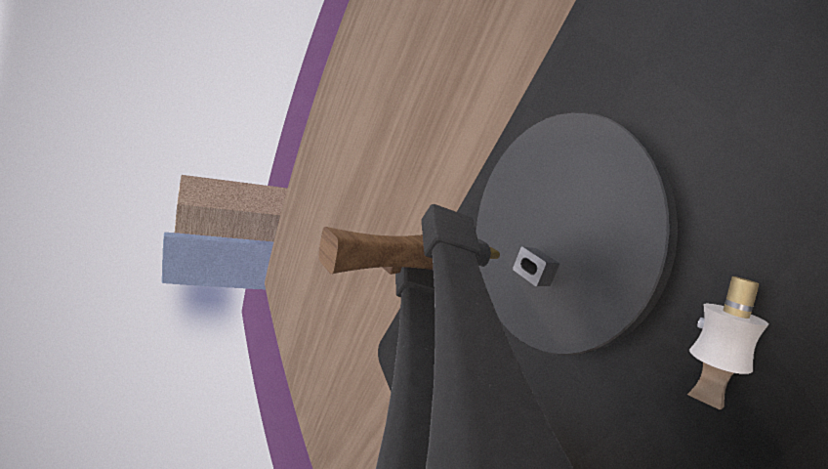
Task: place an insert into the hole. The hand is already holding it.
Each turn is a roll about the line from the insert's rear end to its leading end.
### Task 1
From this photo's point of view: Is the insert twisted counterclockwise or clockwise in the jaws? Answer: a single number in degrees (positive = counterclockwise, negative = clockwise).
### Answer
+27.2
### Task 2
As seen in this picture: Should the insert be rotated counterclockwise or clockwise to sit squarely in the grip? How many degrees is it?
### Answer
clockwise, 27.2°
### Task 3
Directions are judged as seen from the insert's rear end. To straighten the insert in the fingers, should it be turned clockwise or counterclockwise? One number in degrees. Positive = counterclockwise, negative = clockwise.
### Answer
-27.2
